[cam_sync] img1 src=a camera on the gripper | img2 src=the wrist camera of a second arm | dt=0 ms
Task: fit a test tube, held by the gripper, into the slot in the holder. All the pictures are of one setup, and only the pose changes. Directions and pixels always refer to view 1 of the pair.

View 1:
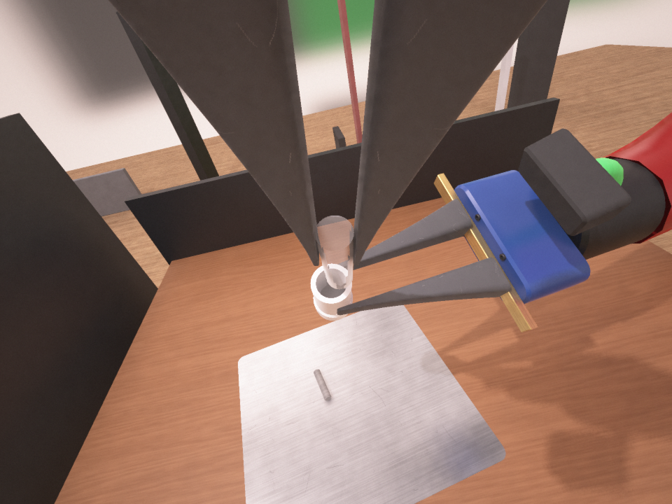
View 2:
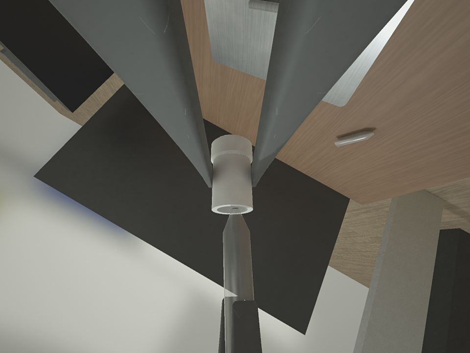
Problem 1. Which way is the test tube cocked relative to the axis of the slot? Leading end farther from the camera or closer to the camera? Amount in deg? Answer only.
2.0 degrees farther

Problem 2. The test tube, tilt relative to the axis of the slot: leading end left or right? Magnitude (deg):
1.6 degrees right

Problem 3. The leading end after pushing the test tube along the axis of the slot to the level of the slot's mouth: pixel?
(340, 282)

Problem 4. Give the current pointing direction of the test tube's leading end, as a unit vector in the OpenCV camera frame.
[0.05, 0.37, 0.93]

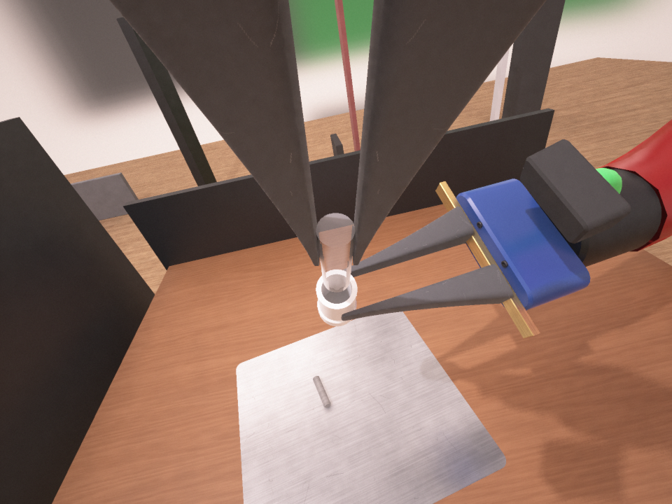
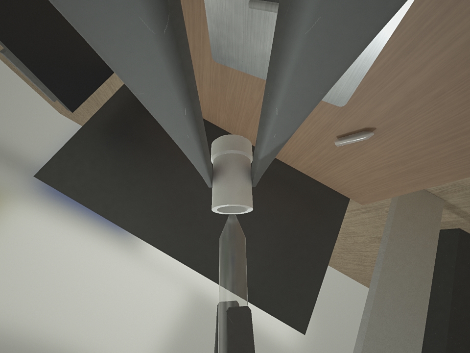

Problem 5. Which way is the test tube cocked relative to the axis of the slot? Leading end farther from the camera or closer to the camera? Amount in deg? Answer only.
0.0 degrees

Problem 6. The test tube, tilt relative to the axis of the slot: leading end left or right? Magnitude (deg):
0.0 degrees

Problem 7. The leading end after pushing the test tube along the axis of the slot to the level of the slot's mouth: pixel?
(336, 288)

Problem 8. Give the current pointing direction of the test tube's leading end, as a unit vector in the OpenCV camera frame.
[0.01, 0.43, 0.90]

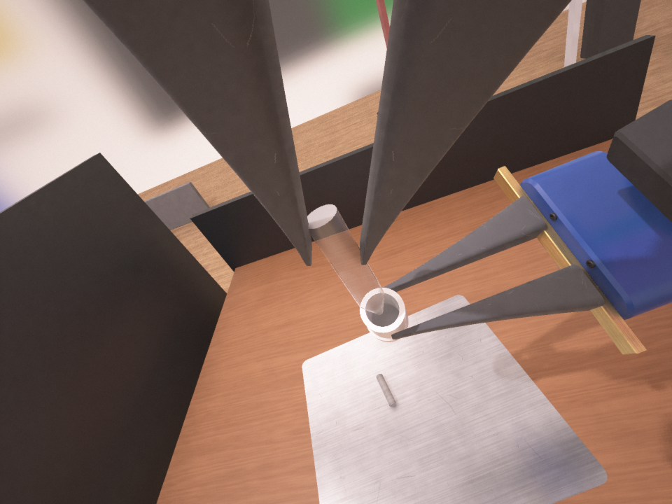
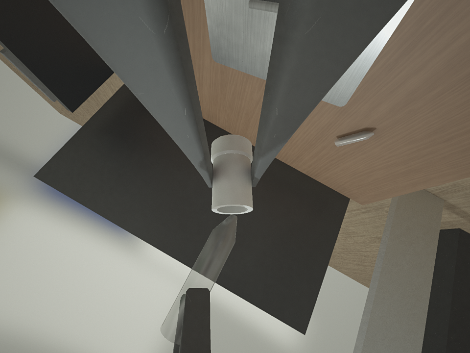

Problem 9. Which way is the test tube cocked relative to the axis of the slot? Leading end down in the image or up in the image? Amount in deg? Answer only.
24.7 degrees down

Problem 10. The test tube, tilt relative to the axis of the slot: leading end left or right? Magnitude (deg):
14.2 degrees right

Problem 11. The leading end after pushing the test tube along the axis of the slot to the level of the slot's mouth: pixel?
(380, 312)

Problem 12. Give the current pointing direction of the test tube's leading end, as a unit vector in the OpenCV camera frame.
[0.44, 0.68, 0.59]

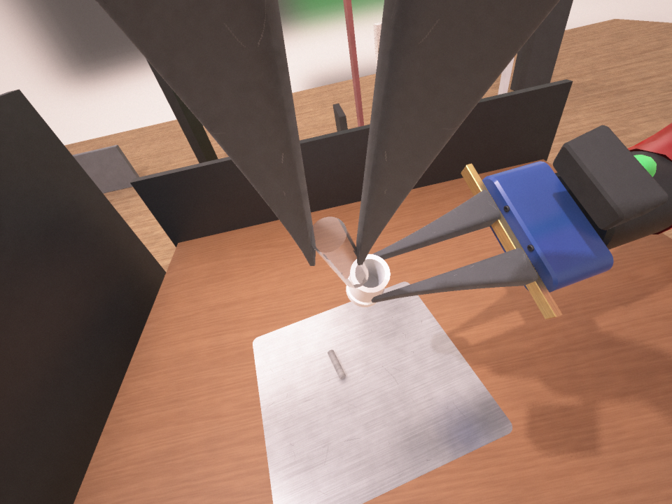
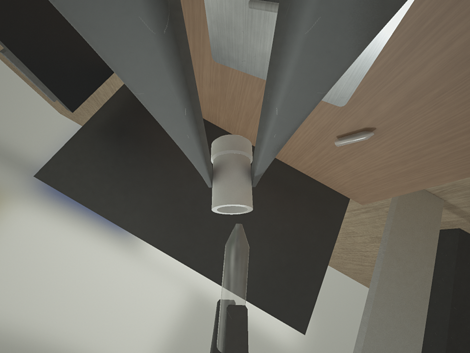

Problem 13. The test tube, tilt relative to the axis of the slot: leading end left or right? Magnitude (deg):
13.6 degrees right

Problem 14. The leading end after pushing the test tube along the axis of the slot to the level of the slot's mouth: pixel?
(358, 283)

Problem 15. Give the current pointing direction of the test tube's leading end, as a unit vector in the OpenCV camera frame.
[0.25, 0.35, 0.90]

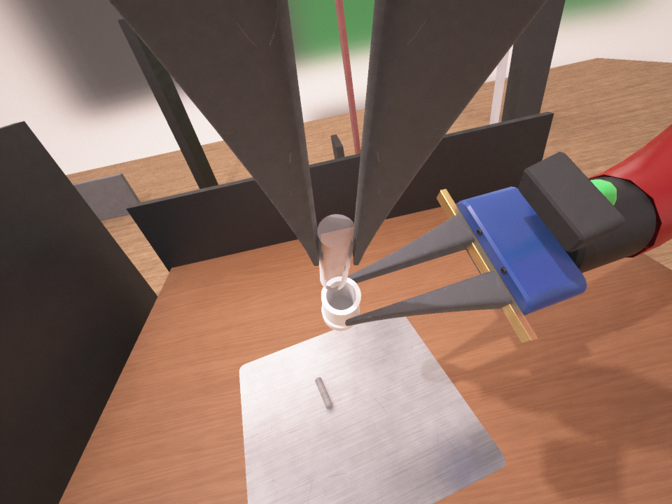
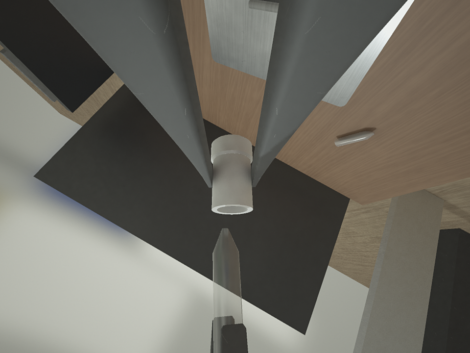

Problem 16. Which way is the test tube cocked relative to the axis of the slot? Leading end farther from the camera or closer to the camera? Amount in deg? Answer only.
1.6 degrees farther

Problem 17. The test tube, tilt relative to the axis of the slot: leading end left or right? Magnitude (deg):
2.2 degrees left

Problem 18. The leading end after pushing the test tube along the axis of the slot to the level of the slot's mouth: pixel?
(333, 290)

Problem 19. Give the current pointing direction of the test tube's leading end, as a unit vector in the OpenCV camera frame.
[-0.03, 0.40, 0.92]
